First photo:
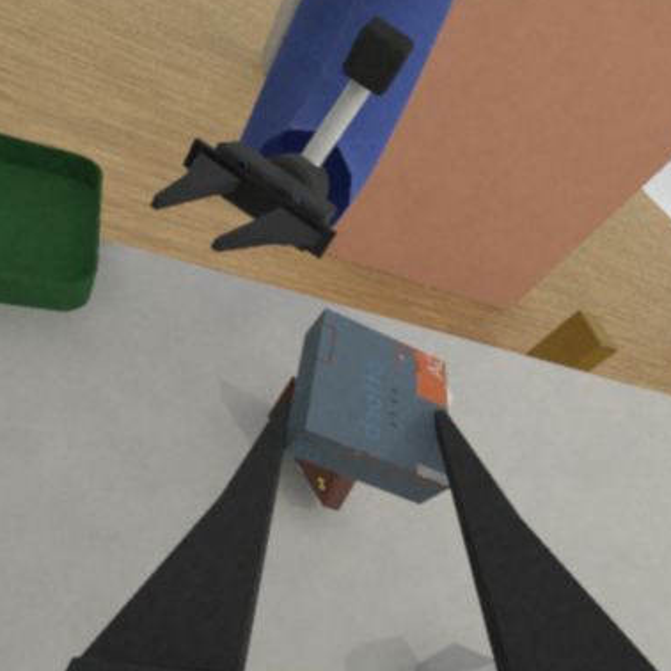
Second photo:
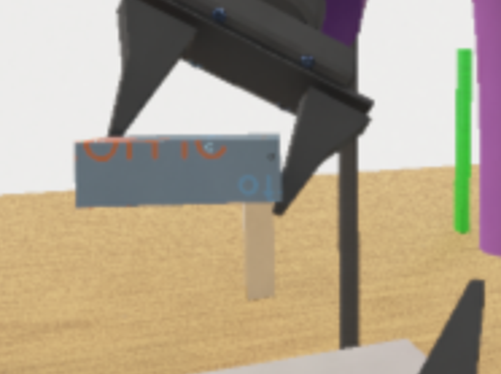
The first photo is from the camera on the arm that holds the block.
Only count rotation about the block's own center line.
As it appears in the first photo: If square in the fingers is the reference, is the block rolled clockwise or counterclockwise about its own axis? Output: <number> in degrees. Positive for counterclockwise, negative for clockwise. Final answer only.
-27
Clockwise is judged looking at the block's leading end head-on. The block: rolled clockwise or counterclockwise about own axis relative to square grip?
counterclockwise
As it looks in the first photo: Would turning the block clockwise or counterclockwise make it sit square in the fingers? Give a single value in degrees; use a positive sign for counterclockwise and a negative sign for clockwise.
+27
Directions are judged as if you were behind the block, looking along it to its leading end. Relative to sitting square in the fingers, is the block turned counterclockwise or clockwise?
clockwise
